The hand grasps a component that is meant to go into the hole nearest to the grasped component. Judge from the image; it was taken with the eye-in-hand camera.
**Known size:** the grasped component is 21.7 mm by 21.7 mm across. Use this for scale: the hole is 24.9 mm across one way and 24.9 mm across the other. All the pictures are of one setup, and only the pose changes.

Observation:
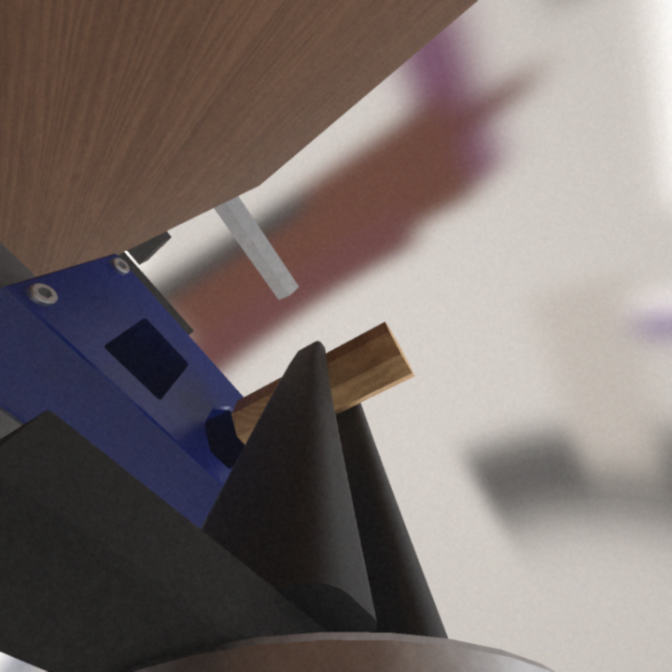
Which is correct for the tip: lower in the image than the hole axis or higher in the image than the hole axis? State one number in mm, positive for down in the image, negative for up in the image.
0.0

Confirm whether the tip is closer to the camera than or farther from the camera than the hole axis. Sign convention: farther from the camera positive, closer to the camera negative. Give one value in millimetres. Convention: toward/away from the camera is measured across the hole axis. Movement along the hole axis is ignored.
0.0
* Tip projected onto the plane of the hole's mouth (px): (229,435)

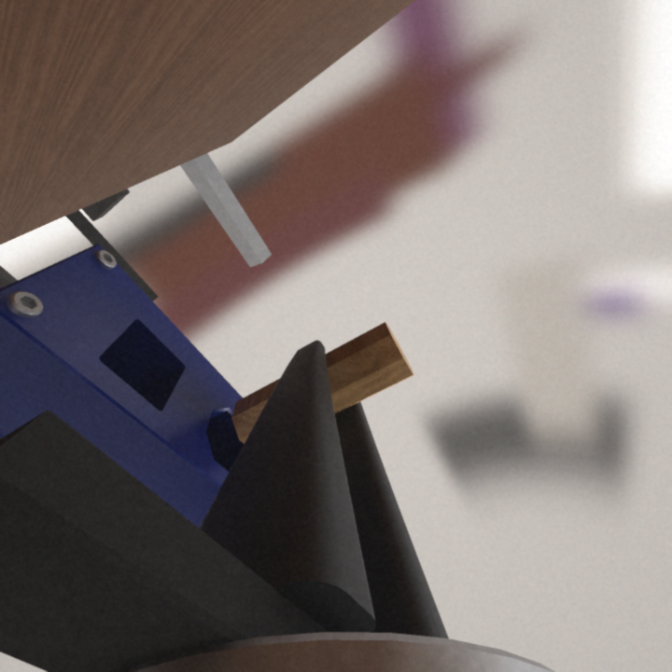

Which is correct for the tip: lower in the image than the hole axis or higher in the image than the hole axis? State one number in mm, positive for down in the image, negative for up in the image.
-1.9

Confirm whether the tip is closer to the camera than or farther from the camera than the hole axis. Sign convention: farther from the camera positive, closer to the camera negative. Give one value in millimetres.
+2.6
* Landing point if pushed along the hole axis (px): (232,433)

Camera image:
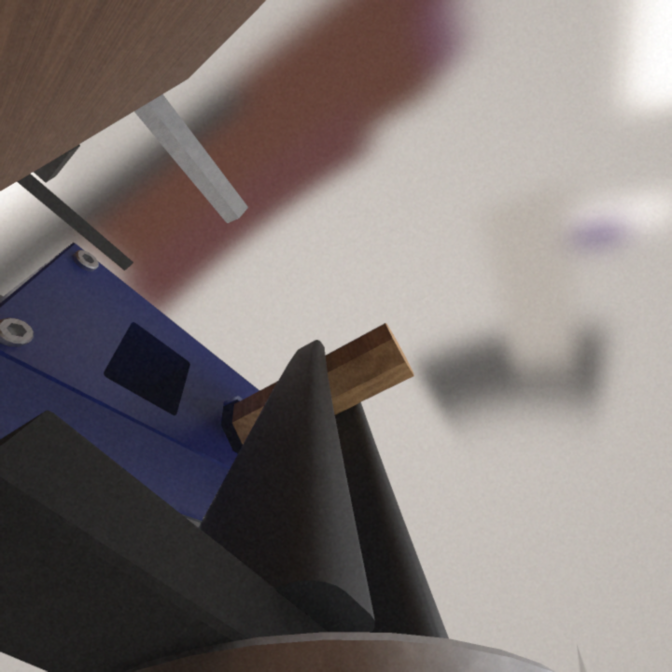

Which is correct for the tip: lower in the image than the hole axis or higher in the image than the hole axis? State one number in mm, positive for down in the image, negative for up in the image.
+0.3

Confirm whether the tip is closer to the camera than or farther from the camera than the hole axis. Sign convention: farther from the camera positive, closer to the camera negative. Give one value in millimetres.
+0.4
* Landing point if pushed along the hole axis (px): (246,427)

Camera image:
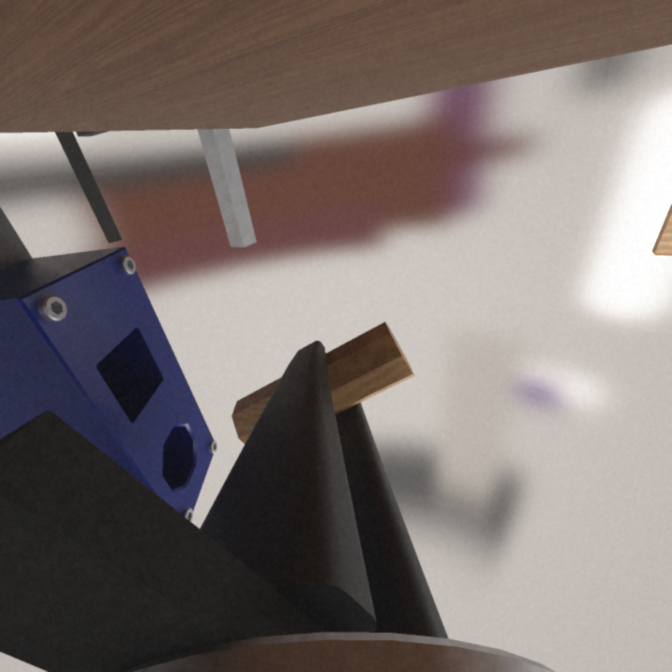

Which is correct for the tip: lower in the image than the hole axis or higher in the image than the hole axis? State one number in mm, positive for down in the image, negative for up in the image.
-9.4

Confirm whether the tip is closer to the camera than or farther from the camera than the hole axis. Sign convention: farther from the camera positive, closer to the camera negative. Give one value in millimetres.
-6.4
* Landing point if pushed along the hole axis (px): (173,433)

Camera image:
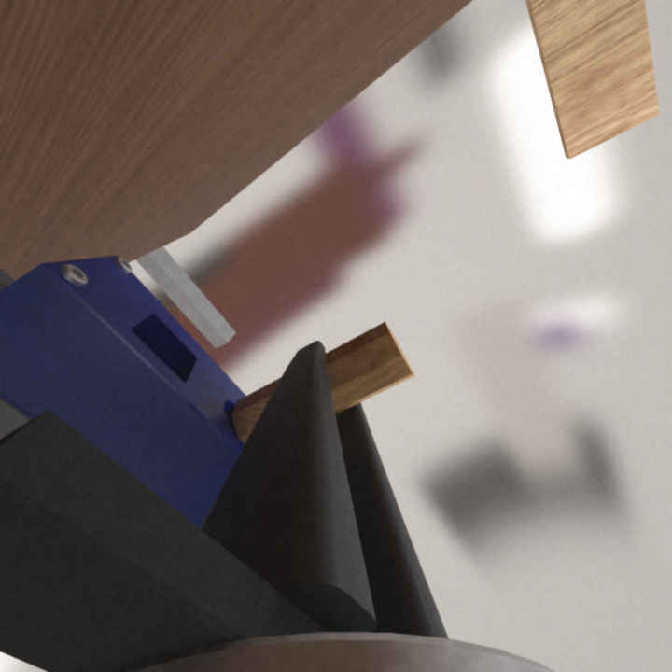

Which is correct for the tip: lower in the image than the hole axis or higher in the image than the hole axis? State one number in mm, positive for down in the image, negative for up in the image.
+1.5

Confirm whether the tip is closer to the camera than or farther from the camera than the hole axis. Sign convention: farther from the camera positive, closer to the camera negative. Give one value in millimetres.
-3.2
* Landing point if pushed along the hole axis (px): (244,429)

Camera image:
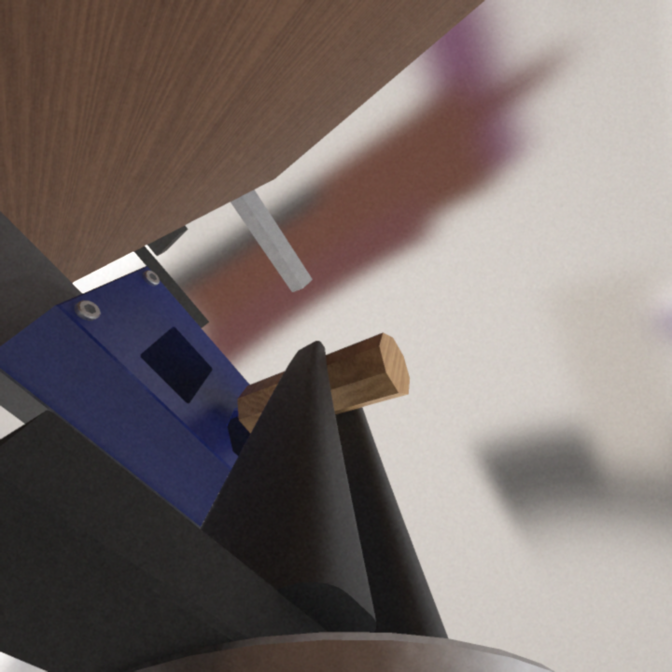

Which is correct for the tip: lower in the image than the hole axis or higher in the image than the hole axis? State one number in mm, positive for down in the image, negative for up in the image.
-9.4

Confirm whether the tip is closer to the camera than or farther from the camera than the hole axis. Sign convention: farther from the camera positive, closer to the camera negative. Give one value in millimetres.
-0.4
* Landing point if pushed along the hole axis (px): (241,417)

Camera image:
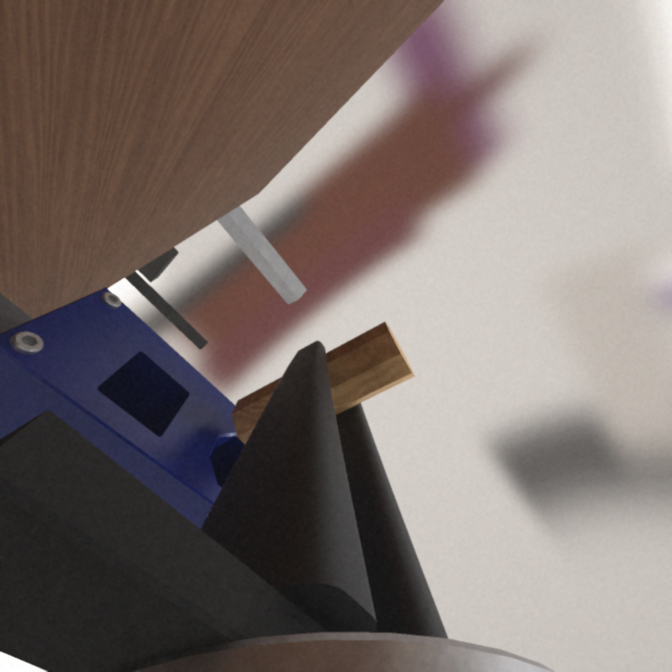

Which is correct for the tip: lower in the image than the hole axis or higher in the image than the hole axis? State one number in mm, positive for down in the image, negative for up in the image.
-10.9

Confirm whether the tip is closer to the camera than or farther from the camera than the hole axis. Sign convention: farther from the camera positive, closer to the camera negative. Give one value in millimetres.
+3.8
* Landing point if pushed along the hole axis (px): (231,437)

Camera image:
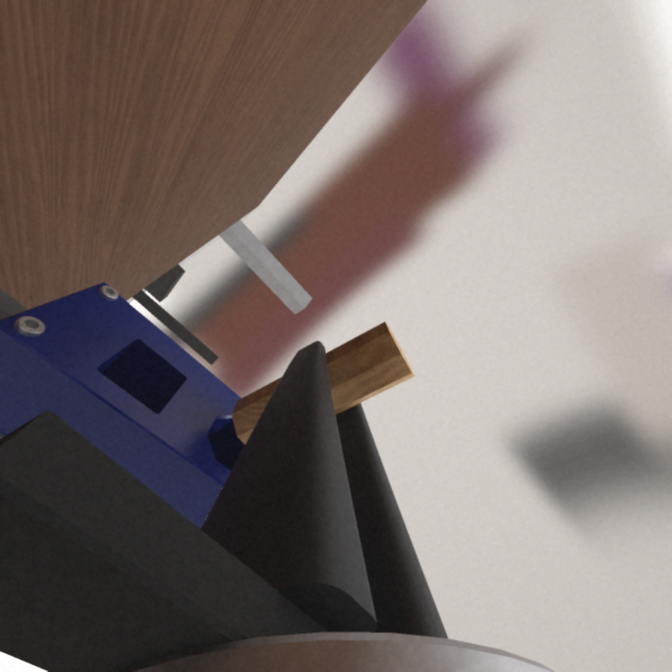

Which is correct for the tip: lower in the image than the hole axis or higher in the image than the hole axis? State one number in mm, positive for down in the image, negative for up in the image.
-2.4
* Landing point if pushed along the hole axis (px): (233,438)
